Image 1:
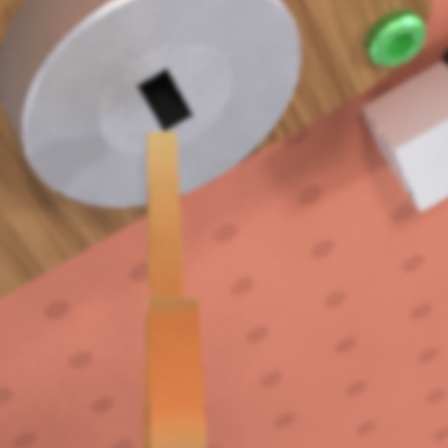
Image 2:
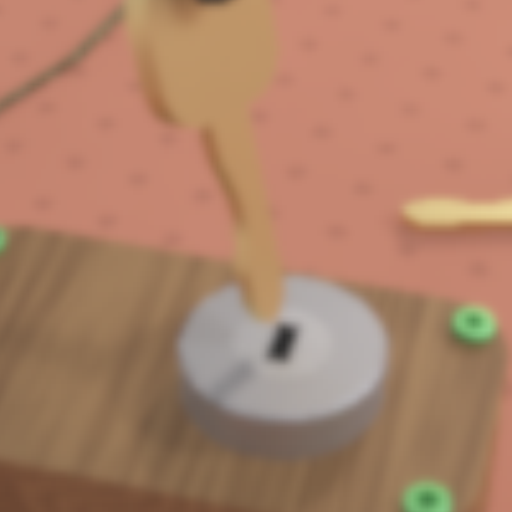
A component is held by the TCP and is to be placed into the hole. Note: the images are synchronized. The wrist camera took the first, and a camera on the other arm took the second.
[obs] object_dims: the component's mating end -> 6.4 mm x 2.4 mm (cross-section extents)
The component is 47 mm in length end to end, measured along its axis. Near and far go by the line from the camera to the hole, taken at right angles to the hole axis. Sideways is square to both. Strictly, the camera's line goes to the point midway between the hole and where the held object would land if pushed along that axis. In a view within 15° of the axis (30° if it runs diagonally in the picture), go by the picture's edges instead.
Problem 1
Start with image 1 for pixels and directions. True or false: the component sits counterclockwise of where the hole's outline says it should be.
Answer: False.
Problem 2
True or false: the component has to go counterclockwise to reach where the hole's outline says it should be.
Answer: True.
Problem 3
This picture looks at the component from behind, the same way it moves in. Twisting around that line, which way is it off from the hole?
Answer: Clockwise.
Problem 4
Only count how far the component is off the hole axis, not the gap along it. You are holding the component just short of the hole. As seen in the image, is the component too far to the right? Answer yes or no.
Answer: No
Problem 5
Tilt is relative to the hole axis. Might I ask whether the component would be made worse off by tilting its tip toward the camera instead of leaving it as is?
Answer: No
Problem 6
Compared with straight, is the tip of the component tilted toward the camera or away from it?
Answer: The tip is tilted 15° away from the camera.
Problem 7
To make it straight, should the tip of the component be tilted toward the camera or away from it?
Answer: The tip should be tilted 15° toward the camera.
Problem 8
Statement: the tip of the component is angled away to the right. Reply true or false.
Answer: true
